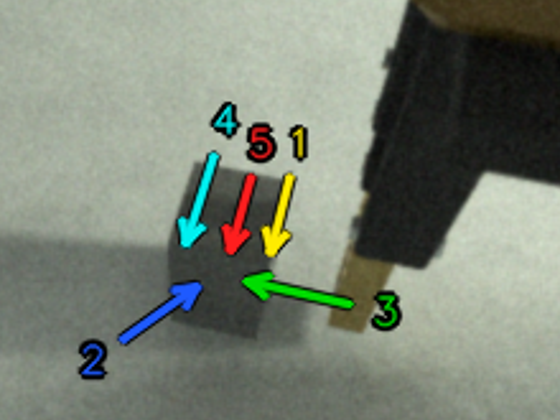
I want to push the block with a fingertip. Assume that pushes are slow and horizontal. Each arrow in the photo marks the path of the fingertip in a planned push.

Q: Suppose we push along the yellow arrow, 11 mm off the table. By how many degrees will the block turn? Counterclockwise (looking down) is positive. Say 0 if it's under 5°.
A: -23
